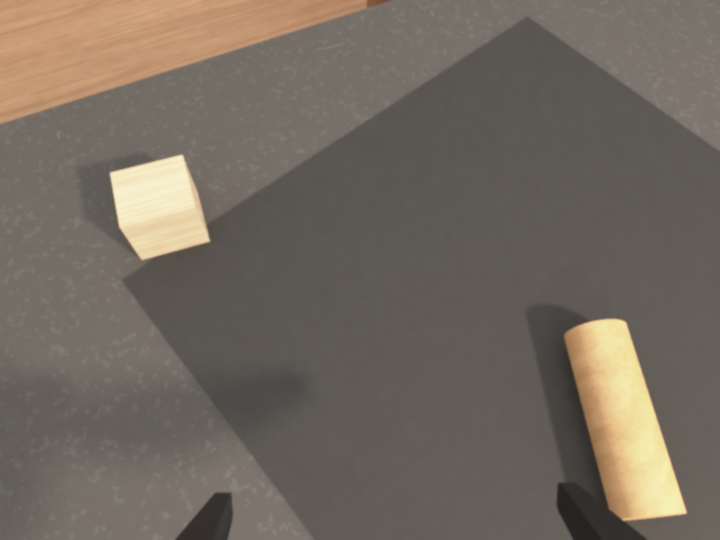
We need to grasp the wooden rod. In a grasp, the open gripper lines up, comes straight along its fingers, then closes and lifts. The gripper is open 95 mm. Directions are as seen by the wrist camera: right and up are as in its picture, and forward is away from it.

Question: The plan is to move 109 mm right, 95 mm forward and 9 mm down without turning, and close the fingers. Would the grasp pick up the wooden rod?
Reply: Yes

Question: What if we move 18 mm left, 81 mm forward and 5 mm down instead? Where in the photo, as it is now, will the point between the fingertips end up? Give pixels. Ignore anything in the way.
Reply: [341, 435]

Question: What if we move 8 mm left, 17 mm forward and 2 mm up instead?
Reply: [367, 471]

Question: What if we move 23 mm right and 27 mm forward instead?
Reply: [458, 466]

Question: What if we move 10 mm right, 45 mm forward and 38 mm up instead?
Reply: [413, 348]

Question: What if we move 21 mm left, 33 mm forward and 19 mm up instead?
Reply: [329, 406]

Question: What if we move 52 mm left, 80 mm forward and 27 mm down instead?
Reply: [262, 486]
